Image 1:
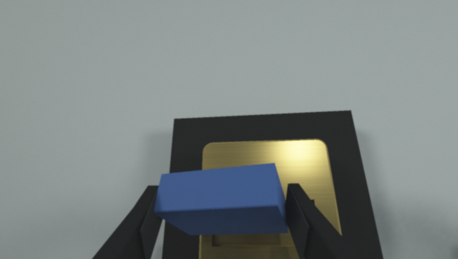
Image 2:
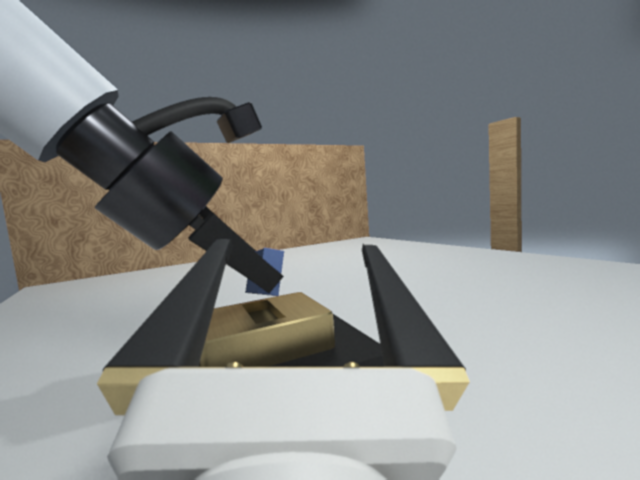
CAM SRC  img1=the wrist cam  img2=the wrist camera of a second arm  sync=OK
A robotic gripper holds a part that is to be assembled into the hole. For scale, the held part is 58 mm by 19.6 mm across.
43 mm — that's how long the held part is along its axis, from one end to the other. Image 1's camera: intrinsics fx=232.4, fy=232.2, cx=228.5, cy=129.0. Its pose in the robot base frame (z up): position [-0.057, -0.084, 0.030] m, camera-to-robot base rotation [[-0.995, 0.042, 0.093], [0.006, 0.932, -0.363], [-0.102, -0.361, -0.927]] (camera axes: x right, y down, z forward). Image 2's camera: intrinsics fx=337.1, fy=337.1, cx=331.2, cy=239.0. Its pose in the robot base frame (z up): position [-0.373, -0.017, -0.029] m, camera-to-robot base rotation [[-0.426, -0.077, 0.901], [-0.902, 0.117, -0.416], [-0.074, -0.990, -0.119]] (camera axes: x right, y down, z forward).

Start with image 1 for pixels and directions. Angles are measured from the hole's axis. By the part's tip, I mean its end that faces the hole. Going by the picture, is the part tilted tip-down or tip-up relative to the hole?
tip-down
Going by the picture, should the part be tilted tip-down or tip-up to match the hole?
tip-up
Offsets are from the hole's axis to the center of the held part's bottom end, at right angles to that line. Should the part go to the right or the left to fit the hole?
It should go to the right.
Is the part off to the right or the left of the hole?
It's off to the left.
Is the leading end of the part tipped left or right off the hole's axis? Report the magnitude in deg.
right, 11 degrees
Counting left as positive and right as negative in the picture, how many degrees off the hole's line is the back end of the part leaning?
11°
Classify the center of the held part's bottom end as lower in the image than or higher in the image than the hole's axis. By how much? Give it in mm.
higher, 3.3 mm
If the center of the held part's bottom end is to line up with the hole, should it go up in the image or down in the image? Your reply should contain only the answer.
down
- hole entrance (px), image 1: (263, 222)
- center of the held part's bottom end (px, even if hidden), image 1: (237, 216)
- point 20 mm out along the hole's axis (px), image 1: (265, 222)
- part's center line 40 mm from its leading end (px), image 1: (214, 190)
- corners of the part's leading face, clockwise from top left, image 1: (195, 203), (284, 198), (287, 232), (191, 234)
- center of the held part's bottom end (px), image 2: (260, 294)
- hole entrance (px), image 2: (262, 310)
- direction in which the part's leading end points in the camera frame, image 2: [-0.10, 0.98, -0.18]
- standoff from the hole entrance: 11.2 mm
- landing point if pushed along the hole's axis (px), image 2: (261, 305)
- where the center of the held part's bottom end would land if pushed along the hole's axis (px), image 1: (238, 217)
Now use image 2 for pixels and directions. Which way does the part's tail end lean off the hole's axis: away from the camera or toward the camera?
away
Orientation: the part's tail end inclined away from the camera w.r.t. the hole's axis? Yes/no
yes
